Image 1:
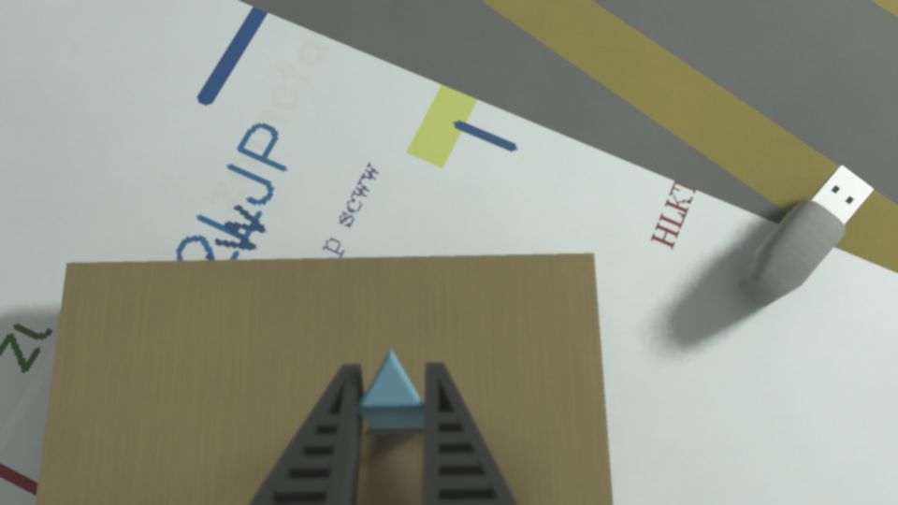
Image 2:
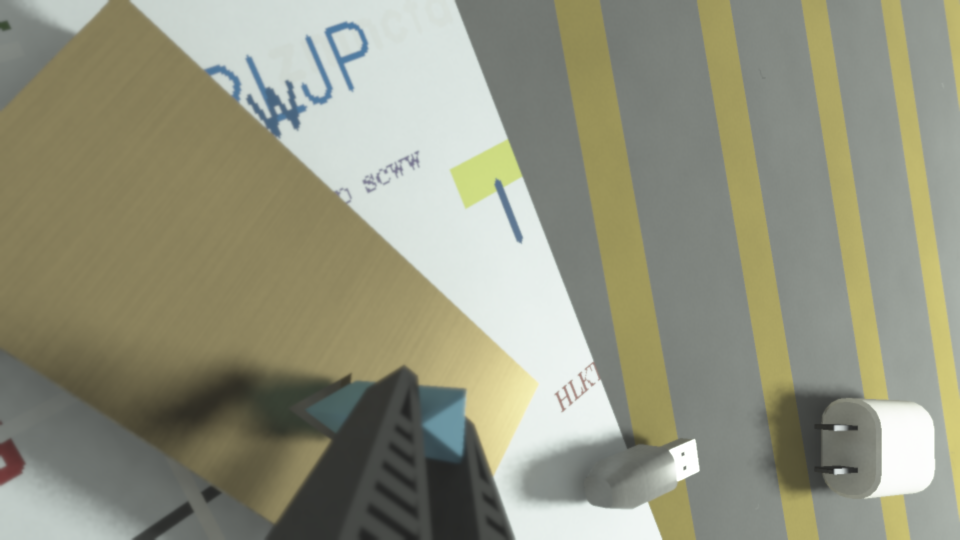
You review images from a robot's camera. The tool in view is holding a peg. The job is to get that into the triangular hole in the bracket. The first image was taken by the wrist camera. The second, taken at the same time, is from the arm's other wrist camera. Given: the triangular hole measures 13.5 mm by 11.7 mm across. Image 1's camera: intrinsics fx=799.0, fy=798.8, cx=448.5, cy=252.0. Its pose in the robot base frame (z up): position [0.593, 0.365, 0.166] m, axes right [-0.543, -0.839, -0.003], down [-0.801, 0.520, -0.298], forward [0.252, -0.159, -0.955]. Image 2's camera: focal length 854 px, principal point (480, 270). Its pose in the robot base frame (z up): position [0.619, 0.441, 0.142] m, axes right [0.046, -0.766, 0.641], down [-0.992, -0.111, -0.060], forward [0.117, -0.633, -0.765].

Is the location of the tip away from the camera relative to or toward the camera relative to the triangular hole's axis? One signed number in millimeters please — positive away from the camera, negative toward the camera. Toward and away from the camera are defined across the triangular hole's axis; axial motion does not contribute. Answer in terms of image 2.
0.6
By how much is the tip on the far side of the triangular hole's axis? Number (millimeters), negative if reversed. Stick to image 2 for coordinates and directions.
0.6
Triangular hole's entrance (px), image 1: (400, 413)
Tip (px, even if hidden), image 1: (402, 411)
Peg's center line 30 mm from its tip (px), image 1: (391, 390)
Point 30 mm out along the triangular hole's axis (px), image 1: (388, 393)
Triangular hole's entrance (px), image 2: (328, 410)
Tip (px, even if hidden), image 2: (335, 411)
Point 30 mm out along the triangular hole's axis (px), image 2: (432, 423)
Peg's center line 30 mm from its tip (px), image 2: (441, 424)
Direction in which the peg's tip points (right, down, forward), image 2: [-0.64, 0.06, 0.77]
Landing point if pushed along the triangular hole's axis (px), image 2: (331, 410)
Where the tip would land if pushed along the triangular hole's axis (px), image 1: (403, 412)
